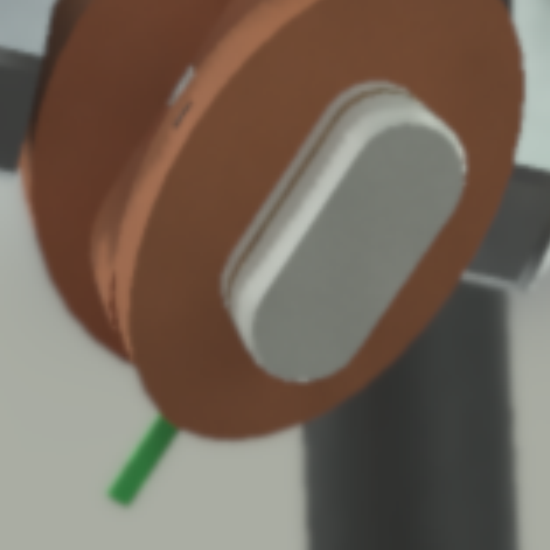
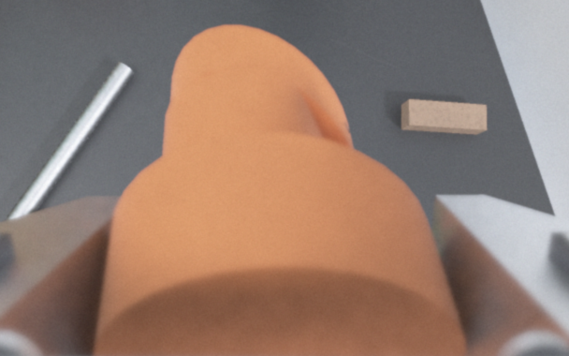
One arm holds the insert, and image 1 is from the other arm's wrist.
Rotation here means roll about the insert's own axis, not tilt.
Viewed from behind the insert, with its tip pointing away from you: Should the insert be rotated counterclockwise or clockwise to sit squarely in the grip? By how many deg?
Clockwise, 20°
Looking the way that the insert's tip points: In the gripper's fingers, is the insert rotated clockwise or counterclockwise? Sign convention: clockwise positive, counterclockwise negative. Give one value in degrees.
-20
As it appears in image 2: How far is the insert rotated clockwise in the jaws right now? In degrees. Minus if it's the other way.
-20
